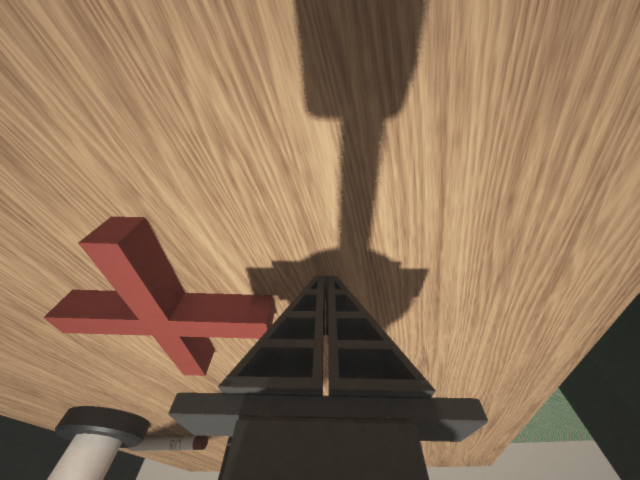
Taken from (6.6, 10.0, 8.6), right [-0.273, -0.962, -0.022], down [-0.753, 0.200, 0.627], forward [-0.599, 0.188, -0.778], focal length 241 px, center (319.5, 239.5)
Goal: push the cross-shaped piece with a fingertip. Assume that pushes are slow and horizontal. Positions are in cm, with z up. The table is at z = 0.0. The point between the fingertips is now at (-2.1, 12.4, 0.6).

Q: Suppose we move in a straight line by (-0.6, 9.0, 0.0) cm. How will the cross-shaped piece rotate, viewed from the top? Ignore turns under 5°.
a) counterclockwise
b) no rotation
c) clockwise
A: c
